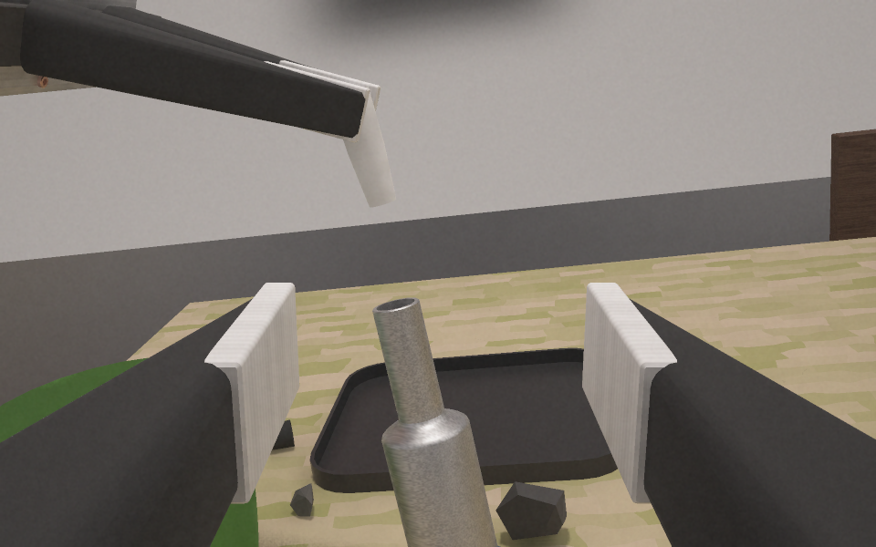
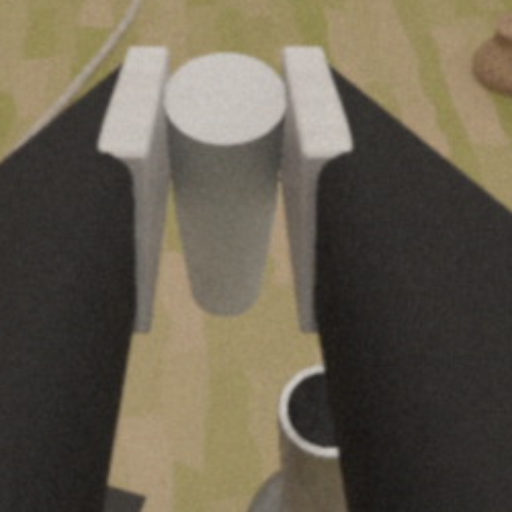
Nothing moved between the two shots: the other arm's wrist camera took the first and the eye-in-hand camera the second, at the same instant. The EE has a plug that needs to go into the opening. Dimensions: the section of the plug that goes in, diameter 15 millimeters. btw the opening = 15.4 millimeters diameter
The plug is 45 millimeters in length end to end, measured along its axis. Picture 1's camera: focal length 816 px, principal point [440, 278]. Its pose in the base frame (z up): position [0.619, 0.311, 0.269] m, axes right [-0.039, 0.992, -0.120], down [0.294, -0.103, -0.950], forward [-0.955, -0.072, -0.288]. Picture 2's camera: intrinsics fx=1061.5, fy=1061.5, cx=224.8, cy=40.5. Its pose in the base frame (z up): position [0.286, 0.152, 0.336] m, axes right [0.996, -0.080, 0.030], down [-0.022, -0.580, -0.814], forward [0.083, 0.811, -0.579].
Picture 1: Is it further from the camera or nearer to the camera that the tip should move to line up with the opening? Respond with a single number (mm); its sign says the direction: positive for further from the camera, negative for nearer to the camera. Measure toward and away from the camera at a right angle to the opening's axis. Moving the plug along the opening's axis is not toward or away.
-16
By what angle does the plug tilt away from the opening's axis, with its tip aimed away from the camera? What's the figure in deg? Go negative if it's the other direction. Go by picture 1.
2
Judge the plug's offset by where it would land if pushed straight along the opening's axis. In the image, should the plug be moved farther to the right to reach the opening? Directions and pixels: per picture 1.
No
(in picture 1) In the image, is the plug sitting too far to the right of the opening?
Yes
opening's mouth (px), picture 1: [395, 304]
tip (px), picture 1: [382, 203]
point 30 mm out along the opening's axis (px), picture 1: [377, 229]
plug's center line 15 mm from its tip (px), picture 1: [371, 166]
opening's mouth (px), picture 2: [328, 408]
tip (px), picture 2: [225, 286]
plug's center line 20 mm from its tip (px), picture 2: [225, 211]
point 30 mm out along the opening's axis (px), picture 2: [329, 314]
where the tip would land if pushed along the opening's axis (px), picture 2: [237, 409]
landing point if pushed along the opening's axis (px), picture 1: [404, 294]
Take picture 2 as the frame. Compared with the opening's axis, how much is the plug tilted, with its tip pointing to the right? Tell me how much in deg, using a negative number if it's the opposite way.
-3
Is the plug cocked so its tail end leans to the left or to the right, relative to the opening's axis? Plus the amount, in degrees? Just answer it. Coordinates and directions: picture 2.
3 degrees right
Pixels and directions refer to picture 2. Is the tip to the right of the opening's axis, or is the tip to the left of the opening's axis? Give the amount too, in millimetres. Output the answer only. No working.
17 mm left
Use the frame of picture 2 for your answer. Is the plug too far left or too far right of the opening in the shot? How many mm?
Left, 17 mm
